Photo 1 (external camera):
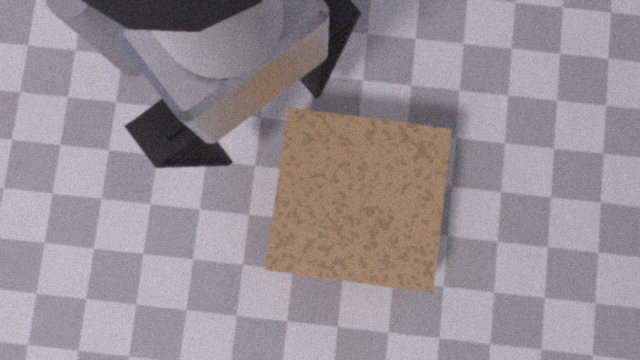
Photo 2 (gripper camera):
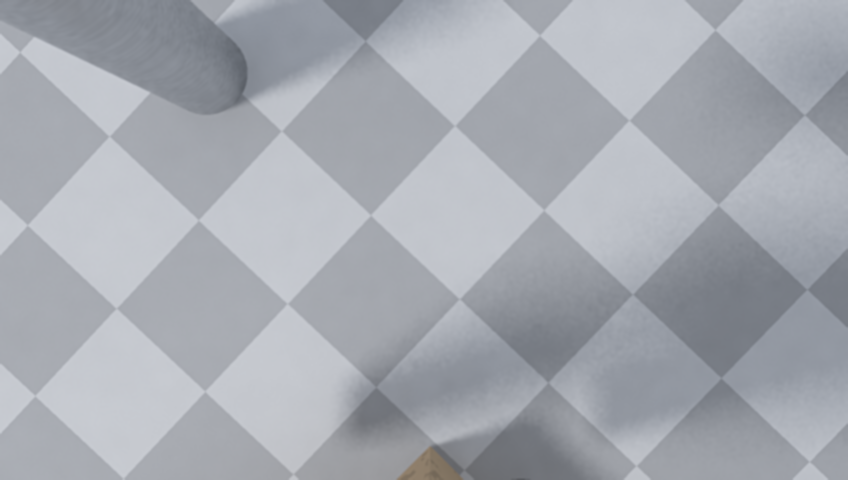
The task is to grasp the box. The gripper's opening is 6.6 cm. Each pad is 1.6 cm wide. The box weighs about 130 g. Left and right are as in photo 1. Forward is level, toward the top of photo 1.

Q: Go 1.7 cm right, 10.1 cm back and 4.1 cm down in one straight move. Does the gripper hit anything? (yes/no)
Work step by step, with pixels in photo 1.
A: Path of the gripper's tip: (267, 120) to (295, 277)
Height above the table: 4.6 cm to 0.5 cm
After 0.9 cm, a finger hits the box at (317, 111).
Answer: yes
